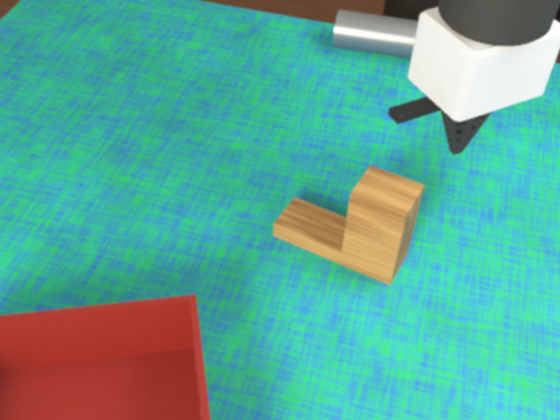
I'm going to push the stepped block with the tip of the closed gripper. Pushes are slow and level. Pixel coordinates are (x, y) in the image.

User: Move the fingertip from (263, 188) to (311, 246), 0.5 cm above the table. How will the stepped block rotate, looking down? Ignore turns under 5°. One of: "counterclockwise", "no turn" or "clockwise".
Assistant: counterclockwise
